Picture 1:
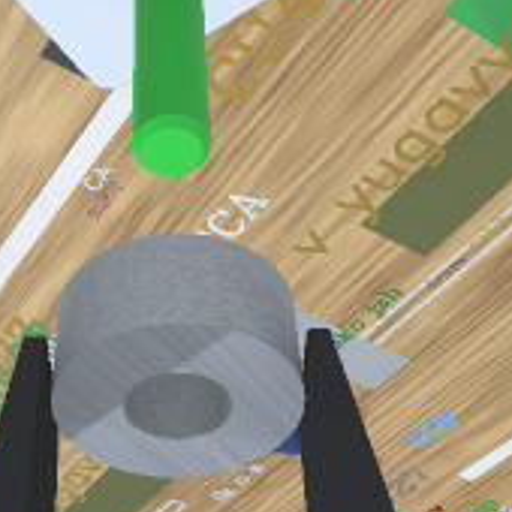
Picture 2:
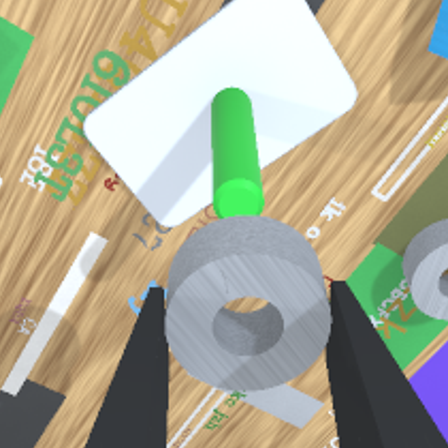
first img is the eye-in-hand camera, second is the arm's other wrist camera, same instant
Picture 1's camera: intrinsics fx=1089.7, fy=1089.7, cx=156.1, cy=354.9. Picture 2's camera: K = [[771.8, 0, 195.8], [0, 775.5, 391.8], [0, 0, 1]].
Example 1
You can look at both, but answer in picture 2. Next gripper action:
It's lined up and straight, so push it straight on.
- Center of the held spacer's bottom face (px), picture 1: [176, 317]
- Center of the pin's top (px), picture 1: [172, 152]
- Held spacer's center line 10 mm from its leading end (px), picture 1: [177, 380]
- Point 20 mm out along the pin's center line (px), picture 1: [174, 252]
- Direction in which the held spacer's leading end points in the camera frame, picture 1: [-0.01, -0.77, 0.64]
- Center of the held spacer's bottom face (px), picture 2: [244, 284]
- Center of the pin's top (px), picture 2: [238, 205]
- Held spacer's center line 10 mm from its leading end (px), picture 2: [246, 314]
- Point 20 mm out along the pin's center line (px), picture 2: [242, 252]
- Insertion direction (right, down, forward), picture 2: [0.01, -0.64, 0.77]
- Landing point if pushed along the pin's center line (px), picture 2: [238, 207]
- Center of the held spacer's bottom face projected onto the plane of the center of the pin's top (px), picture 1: [172, 151]
